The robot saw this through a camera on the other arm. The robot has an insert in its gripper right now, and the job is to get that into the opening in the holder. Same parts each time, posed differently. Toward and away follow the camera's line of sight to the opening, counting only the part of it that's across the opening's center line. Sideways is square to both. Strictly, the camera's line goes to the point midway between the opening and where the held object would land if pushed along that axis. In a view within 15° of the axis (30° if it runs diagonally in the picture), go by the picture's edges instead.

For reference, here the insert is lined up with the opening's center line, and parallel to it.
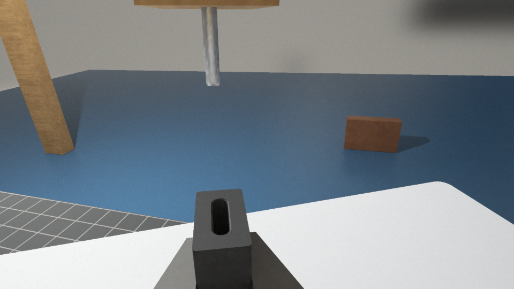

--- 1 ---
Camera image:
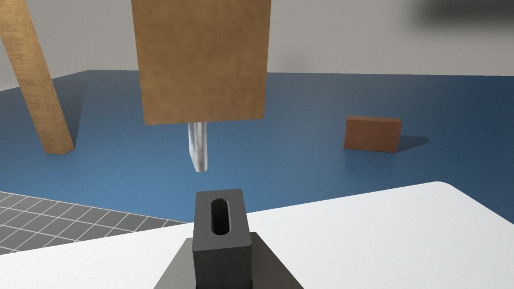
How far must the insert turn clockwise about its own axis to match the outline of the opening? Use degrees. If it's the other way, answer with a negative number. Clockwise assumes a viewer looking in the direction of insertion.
+11
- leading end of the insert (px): (198, 161)

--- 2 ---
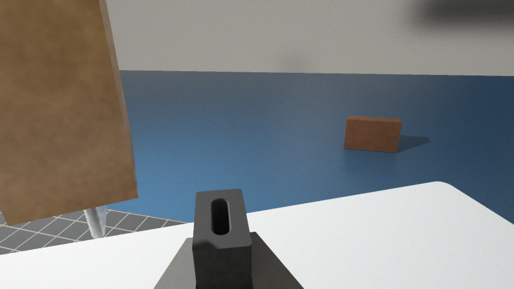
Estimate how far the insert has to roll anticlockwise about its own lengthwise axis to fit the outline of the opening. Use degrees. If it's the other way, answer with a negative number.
-15
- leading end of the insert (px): (100, 221)

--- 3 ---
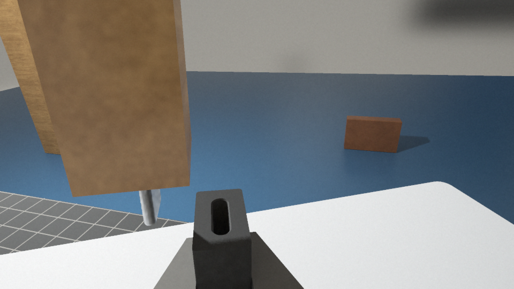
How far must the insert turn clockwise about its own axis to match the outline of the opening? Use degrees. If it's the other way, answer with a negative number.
+3
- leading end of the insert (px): (153, 211)

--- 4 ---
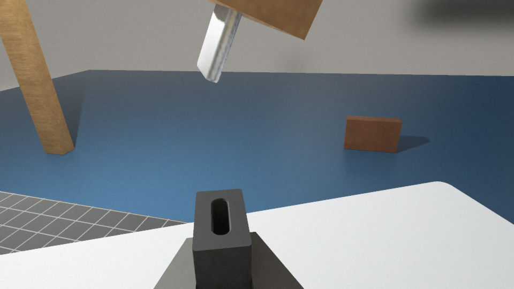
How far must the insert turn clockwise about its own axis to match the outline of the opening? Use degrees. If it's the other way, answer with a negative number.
+12
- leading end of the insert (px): (206, 73)

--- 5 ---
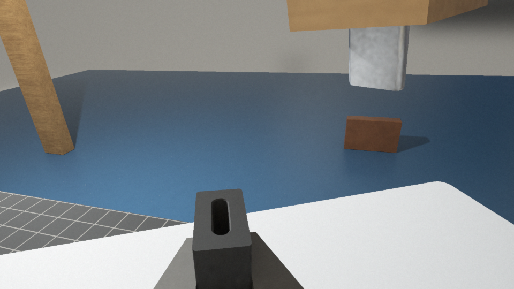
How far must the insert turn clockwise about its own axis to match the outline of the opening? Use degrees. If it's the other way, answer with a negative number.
+28
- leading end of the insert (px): (375, 86)

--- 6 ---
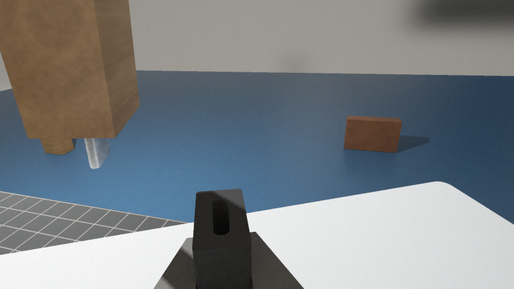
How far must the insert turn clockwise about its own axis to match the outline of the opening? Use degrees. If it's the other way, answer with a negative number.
0
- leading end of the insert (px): (101, 159)

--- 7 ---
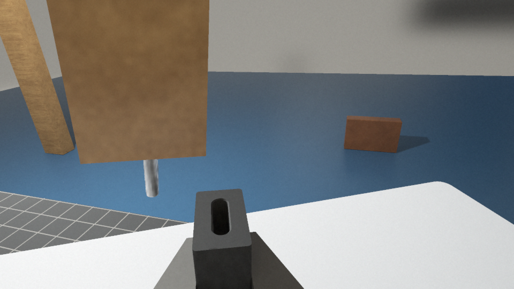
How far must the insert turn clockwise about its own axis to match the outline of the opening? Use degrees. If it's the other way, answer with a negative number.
+9
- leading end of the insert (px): (152, 182)
